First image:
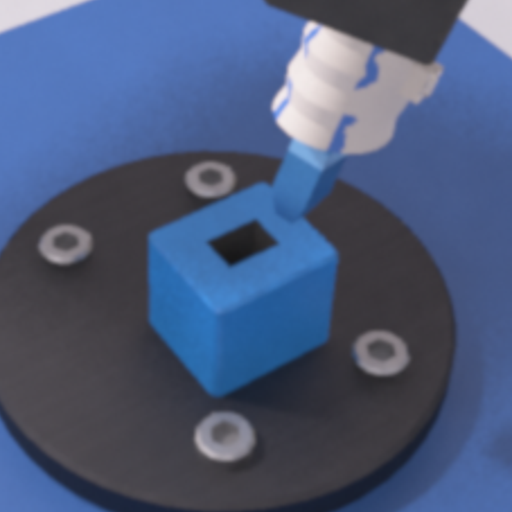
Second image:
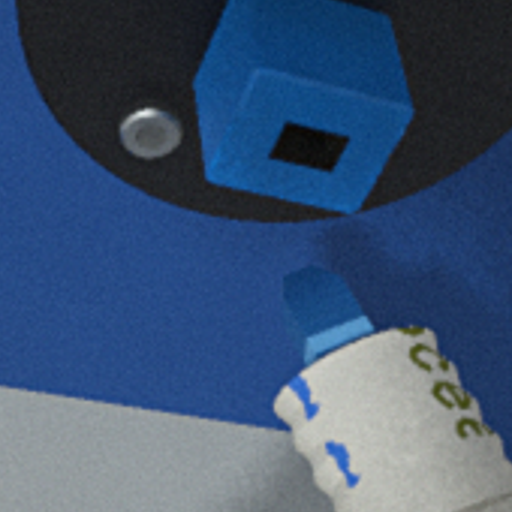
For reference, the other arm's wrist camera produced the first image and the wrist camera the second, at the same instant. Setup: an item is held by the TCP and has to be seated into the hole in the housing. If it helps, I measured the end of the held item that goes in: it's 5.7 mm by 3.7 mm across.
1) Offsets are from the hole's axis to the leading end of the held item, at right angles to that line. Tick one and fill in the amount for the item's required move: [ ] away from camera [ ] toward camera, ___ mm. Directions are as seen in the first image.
Away from camera, 5.2 mm
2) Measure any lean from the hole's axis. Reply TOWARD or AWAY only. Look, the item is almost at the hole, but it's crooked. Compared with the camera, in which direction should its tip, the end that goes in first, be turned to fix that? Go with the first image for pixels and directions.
AWAY
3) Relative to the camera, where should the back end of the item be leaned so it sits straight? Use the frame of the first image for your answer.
Toward the camera
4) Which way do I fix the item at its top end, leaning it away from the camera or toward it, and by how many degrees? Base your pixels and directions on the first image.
Toward the camera, 13°
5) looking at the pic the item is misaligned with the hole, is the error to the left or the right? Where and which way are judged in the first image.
to the right
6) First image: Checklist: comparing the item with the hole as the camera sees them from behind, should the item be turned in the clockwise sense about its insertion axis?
Yes
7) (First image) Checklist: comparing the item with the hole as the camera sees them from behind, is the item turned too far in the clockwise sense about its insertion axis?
No
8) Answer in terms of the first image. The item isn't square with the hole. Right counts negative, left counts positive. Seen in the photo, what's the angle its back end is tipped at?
-17°
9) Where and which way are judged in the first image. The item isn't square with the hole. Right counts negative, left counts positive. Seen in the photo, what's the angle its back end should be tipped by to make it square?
17°
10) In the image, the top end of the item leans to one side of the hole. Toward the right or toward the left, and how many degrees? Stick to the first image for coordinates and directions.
Toward the right, 17°
